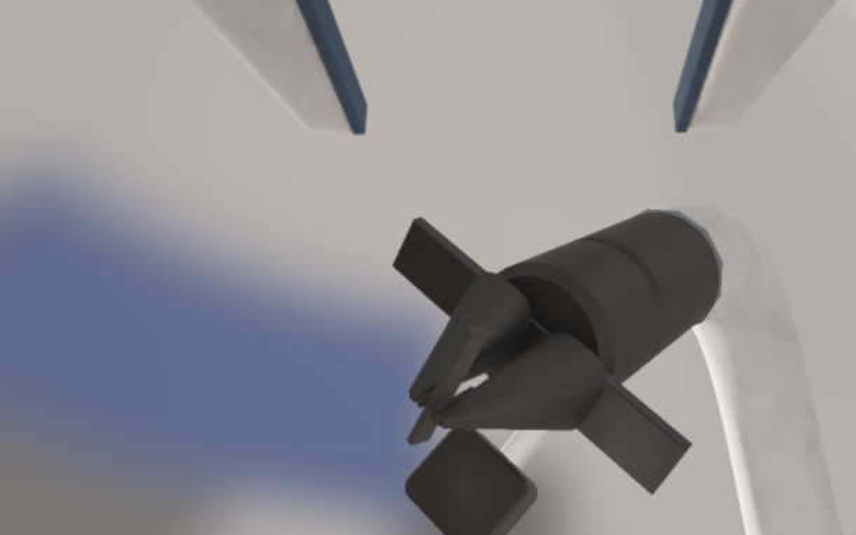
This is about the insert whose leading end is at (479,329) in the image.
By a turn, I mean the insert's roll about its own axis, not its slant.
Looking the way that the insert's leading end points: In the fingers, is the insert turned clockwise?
No
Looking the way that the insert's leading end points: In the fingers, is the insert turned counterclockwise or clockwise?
Counterclockwise
